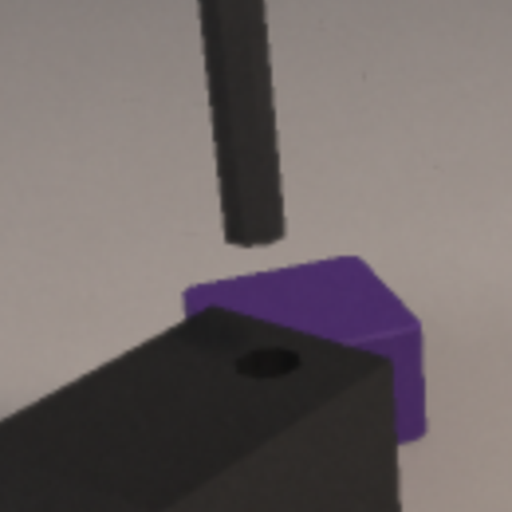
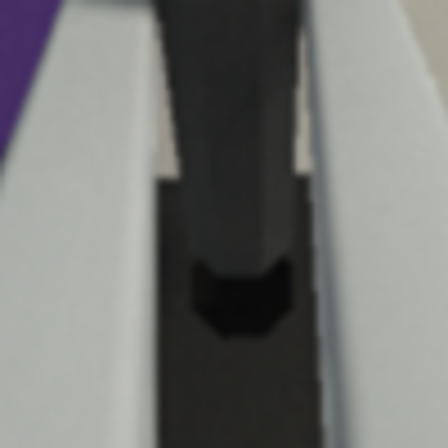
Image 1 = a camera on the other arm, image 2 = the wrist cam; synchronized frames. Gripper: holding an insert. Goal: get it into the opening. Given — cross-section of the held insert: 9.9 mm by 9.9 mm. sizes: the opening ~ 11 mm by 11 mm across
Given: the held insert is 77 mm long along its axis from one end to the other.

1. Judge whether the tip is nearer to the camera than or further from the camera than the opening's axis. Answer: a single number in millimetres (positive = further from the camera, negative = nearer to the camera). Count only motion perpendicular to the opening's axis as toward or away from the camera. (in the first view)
0
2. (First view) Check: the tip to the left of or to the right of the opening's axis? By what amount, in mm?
0 mm
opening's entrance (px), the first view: (267, 363)
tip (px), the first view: (254, 234)
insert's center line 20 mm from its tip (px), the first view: (243, 117)
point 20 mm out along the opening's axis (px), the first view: (257, 255)
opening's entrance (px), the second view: (242, 286)
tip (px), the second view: (239, 223)
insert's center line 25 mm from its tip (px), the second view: (235, 140)
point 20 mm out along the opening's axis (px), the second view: (240, 234)
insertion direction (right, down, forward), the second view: [0.00, 0.47, 0.88]
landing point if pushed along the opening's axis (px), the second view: (242, 286)
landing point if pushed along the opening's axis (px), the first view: (267, 363)
